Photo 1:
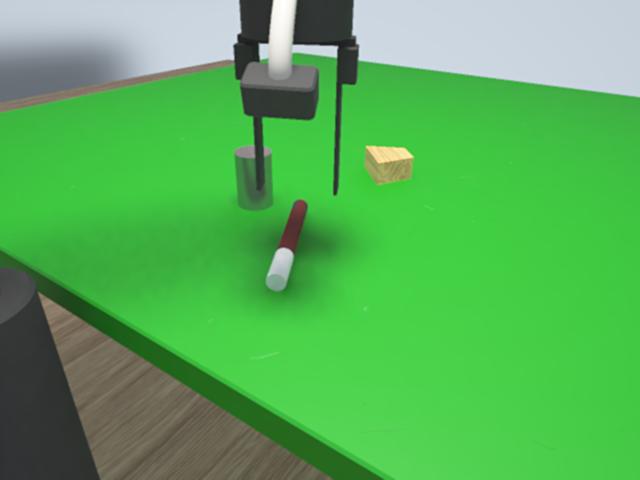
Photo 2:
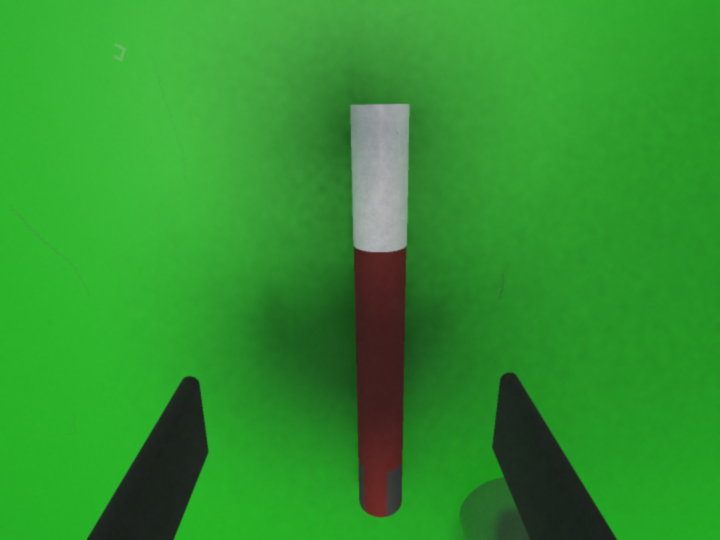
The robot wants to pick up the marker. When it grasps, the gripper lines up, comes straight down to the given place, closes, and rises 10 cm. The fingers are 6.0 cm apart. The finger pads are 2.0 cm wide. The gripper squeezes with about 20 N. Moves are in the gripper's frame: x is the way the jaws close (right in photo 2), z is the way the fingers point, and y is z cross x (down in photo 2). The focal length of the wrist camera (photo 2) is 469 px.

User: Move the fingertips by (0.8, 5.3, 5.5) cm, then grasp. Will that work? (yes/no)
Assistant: yes

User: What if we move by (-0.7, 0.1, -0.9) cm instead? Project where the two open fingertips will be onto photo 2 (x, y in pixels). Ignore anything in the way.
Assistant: (152, 451) and (469, 446)

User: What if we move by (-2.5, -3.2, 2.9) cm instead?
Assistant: (119, 228) and (369, 227)

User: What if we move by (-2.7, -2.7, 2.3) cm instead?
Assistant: (105, 256) and (363, 254)

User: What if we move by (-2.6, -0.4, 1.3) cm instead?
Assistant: (106, 365) and (368, 362)
